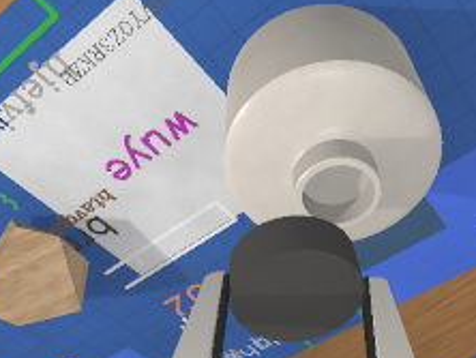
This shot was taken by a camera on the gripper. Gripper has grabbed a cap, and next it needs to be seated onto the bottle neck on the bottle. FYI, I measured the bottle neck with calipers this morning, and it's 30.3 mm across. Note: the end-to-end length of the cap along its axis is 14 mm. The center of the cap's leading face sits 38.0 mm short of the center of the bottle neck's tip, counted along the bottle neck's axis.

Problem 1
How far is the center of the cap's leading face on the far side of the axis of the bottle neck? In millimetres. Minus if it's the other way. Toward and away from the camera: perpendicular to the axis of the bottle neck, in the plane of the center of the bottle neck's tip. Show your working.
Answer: Leading end at (292, 263), bottle neck at (338, 195)
Gap along the axis ≈ 38.0 mm
Pushed straight on, it lands at (286, 184)
Its miss has a component of 18.6 px to the near side
Scale that way ≈ 2.37 px/mm
Offset = 18.6 / 2.37 = 7.8 mm
=> -7.8
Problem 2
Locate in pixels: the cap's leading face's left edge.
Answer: (230, 274)
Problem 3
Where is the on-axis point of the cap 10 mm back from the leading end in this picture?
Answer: (296, 289)
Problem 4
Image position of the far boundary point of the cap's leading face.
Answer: (300, 304)
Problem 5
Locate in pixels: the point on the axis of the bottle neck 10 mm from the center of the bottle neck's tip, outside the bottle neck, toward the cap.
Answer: (342, 214)
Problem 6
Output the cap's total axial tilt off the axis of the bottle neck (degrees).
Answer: 3
